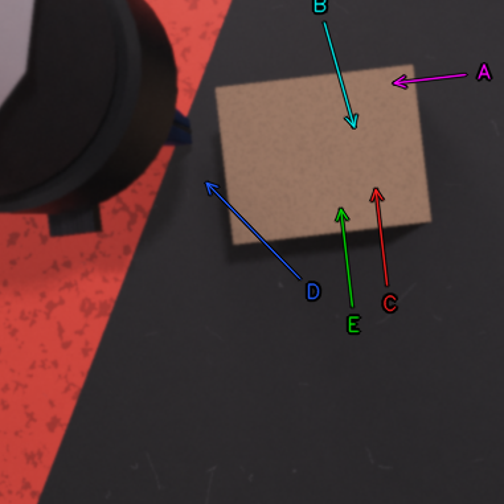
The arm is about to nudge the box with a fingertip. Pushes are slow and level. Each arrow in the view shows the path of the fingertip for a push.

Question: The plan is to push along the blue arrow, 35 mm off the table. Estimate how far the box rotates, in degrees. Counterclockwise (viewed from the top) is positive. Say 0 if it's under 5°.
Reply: -32
